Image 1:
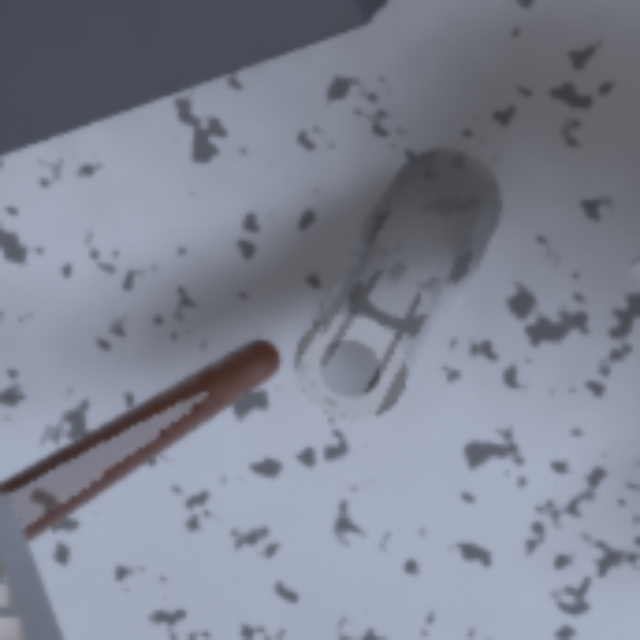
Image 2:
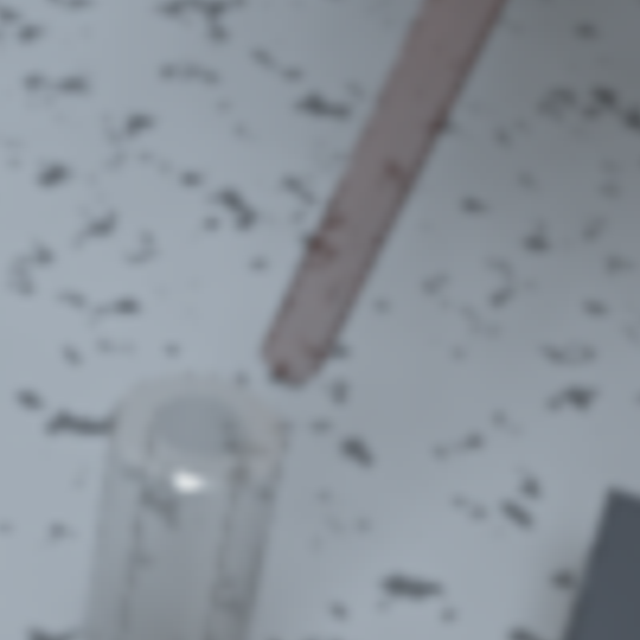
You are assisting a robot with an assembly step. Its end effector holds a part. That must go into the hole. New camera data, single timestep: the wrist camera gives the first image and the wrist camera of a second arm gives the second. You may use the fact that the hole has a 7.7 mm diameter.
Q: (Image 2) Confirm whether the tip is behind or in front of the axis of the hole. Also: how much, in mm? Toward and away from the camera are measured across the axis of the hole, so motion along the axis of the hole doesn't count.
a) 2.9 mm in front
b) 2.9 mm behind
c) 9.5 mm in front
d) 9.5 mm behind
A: d

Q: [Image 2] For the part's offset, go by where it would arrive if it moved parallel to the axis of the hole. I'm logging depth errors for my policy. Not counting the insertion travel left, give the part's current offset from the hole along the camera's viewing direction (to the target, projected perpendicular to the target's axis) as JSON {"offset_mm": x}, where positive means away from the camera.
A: {"offset_mm": 9.5}

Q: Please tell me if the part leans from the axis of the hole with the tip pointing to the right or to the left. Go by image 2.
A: left

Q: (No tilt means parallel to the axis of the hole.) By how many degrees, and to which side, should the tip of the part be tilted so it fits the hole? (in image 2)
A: 10° to the right
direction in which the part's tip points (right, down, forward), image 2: [-0.22, 0.63, 0.75]
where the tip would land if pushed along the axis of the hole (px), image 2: [289, 368]
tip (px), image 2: [291, 358]
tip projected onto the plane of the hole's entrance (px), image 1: [261, 357]

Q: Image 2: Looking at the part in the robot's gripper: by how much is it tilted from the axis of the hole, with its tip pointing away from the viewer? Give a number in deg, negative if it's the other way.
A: 9
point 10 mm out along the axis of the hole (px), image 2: [215, 328]
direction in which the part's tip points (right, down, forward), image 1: [0.20, -0.04, 0.98]
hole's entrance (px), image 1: [350, 369]
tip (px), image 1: [259, 360]
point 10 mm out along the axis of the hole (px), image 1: [333, 397]
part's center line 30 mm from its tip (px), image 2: [415, 102]
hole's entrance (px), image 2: [199, 425]
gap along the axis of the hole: 1.1 mm
